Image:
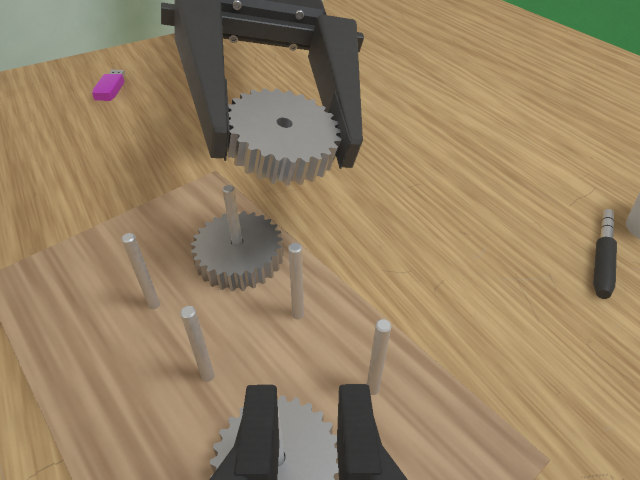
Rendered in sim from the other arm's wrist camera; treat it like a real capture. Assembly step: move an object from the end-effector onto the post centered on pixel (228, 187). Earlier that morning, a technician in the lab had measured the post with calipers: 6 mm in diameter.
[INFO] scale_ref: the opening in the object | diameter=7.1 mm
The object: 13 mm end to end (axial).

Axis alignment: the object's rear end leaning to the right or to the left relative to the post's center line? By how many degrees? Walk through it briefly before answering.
Leading end at (279, 145)
10 mm back along its center line: (283, 127)
If it were straight, that would be at (278, 126)
The difference has a component of 4.9 px to the right
At about 2.3 px/mm, that's 4.9 / 2.3 = 2.1 mm
Its rear end leans asin(2.1 / 10) = 12° that way, so its leading end points to the left
Answer: Right, 12°

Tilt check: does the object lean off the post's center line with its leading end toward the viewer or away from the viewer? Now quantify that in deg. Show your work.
Leading end at (279, 145)
10 mm back along its center line: (283, 127)
If it were straight, that would be at (278, 126)
The difference has a component of 1.3 px toward the viewer
At about 1.26 px/mm, that's 1.3 / 1.26 = 1.0 mm
Its rear end leans asin(1.0 / 10) = 6° that way, so its leading end points away from the viewer
Answer: Away, 6°

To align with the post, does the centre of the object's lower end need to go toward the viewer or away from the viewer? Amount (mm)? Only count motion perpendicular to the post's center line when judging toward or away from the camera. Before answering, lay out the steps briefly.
Leading end at (279, 145), post at (228, 187)
Gap along the axis ≈ 29.3 mm
Pushed straight on, it lands at (282, 196)
Its miss has a component of 13.8 px toward the viewer
Scale that way ≈ 1.28 px/mm
Offset = 13.8 / 1.28 = 10.8 mm
Answer: Away, 10.8 mm

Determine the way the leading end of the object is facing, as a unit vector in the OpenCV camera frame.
[-0.22, 0.64, 0.73]

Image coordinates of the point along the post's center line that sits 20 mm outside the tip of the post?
(222, 154)

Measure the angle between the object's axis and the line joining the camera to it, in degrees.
52°

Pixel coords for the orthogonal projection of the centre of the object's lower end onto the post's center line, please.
(220, 137)

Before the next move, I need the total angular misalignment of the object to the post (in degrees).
14°
